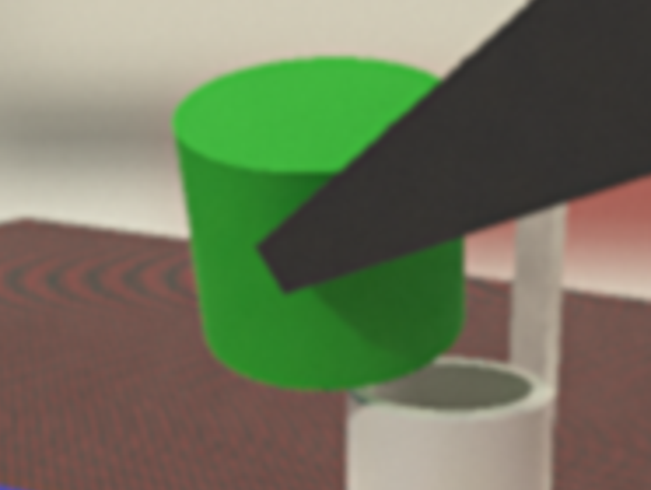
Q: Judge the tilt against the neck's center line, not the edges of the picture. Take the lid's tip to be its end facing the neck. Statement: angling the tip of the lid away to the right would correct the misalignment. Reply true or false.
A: false

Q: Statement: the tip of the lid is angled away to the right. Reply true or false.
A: true

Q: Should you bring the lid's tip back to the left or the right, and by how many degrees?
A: The left, 2.7°

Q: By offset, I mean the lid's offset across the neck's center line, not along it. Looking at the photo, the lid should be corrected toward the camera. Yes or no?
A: Yes

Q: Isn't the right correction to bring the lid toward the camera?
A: Yes

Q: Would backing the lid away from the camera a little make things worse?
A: Yes

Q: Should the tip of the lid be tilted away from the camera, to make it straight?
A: No

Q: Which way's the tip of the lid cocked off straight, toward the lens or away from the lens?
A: Away

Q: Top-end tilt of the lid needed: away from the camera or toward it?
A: The top end needs tilting 16.2° away from the camera.

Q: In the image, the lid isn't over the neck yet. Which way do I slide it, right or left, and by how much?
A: Right, 12 mm

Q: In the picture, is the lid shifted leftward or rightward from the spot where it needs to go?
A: It's shifted leftward.
